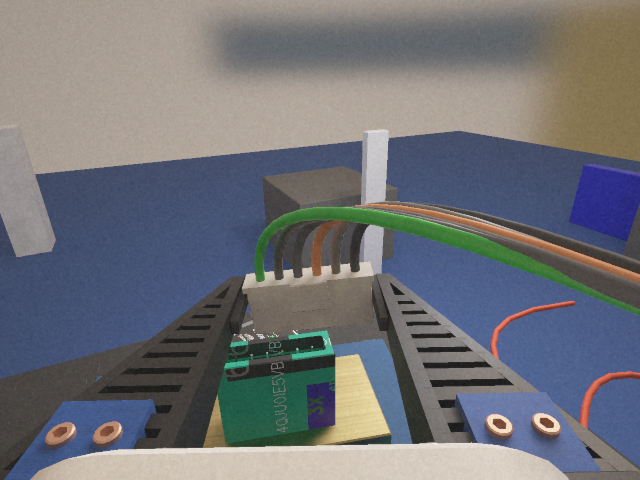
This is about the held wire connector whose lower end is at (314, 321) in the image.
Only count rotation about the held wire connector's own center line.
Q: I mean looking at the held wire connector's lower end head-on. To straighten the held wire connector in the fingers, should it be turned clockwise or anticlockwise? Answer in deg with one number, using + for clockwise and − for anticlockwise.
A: 0
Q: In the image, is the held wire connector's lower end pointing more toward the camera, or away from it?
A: away
